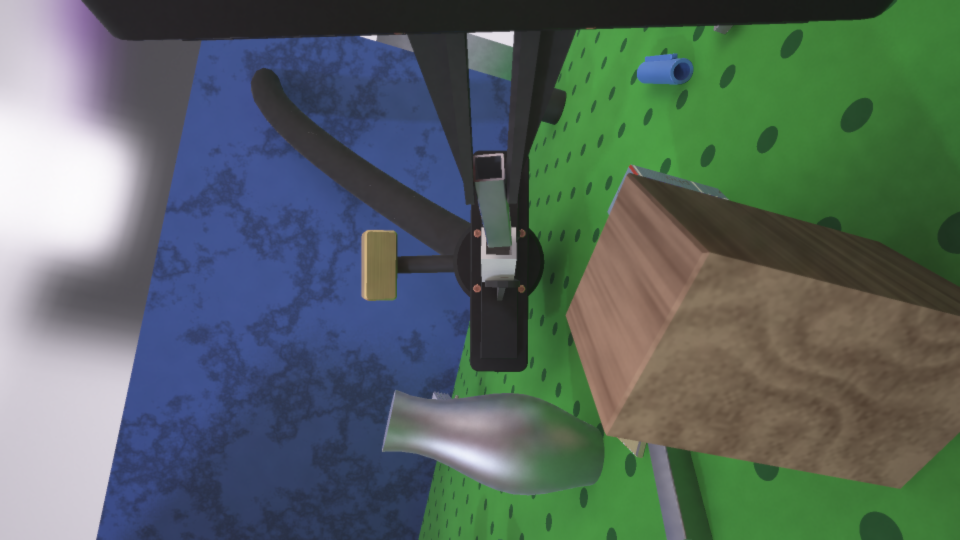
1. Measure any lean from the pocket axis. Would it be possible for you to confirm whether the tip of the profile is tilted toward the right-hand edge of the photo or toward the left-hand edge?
It is tilted toward the right-hand edge.
